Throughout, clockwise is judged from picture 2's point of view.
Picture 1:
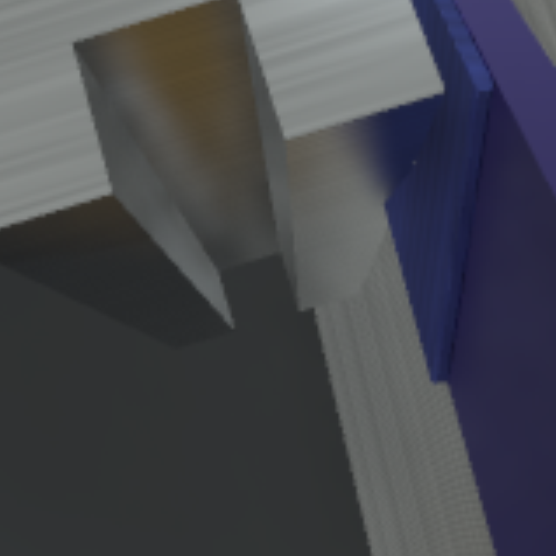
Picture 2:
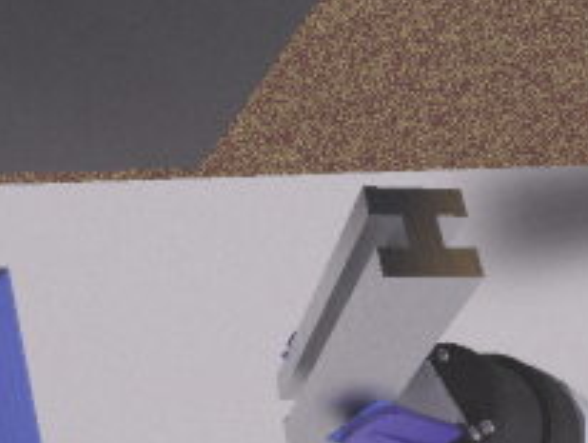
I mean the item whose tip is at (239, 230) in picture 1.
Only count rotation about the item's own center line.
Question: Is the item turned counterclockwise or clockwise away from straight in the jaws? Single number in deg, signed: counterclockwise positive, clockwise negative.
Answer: -16

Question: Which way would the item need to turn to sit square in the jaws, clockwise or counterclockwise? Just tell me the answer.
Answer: Counterclockwise

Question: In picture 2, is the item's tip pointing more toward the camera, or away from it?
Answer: Toward
